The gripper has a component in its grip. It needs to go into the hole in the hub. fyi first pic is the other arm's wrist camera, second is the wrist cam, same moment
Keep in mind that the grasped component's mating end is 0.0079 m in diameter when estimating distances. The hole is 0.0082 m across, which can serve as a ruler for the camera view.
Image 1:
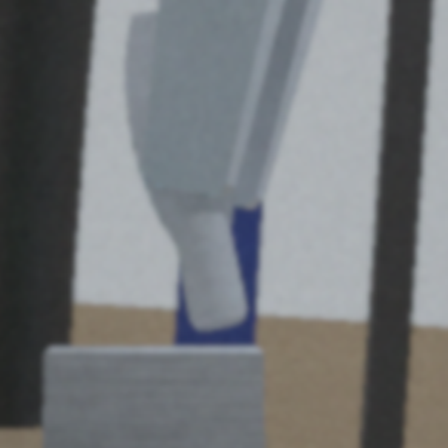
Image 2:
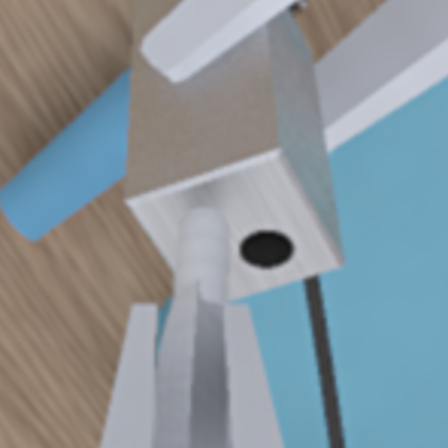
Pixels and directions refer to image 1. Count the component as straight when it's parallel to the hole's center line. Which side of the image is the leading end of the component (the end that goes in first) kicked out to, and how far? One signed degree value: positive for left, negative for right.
-11°
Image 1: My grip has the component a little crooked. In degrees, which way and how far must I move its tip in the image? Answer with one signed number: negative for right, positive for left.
11°
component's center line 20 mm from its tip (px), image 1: [191, 186]
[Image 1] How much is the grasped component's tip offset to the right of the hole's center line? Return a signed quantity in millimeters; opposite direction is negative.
+13.3
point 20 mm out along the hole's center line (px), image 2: [276, 358]
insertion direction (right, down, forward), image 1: [0.00, 0.98, -0.21]
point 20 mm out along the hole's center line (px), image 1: [123, 198]
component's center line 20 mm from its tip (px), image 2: [198, 350]
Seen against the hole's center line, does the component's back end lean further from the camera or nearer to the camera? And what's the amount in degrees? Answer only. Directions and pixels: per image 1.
9 deg further
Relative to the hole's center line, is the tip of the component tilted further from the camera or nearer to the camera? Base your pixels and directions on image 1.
nearer
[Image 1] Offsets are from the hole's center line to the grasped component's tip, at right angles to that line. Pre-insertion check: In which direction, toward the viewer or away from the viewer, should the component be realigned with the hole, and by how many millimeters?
Toward the viewer, 4.9 mm
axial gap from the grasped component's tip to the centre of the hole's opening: 3.5 mm
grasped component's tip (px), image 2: [204, 219]
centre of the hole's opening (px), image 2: [266, 249]
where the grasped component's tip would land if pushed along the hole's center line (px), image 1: [220, 349]
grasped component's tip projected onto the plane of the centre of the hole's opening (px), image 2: [203, 202]
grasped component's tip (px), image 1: [220, 323]
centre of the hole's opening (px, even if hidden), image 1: [121, 348]
